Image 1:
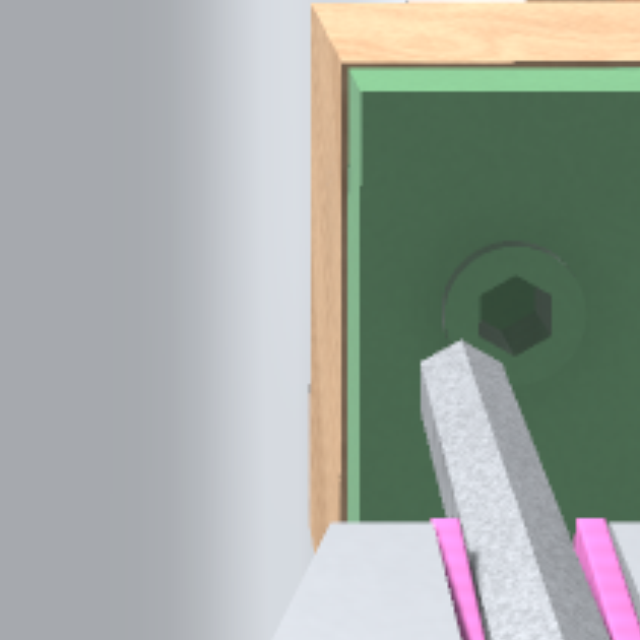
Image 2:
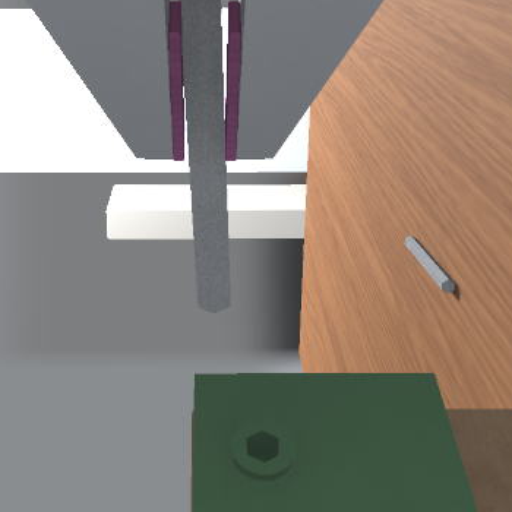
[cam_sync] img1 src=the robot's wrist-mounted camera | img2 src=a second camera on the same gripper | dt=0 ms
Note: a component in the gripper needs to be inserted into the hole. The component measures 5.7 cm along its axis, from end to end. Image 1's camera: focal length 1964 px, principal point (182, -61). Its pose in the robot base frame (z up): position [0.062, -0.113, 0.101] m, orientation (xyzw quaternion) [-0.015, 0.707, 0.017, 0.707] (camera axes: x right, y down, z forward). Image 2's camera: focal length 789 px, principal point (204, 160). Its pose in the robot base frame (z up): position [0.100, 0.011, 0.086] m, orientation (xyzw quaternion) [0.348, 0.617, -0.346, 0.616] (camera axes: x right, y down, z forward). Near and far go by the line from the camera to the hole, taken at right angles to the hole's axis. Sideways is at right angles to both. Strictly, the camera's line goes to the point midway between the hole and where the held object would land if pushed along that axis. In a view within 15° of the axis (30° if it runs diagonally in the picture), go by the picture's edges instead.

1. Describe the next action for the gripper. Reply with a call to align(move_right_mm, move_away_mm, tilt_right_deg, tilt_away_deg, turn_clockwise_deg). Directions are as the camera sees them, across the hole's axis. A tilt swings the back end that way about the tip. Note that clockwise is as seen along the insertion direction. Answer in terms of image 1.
align(5.5, 7.7, 2, 1, 0)
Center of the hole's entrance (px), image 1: (515, 315)
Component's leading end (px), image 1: (460, 383)
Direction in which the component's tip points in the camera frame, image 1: [0.04, -0.09, 0.99]
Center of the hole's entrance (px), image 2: (263, 446)
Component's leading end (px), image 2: (214, 301)
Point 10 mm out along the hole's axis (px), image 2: (265, 407)
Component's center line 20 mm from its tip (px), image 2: (209, 196)
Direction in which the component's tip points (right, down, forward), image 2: [0.04, 0.83, 0.56]
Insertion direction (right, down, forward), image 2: [0.00, 0.83, 0.56]
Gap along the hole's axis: 29.3 mm
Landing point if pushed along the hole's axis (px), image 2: (213, 425)
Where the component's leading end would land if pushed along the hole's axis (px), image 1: (406, 261)
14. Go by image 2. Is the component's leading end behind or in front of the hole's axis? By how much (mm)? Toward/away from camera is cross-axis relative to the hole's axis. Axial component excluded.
Behind, 3.7 mm
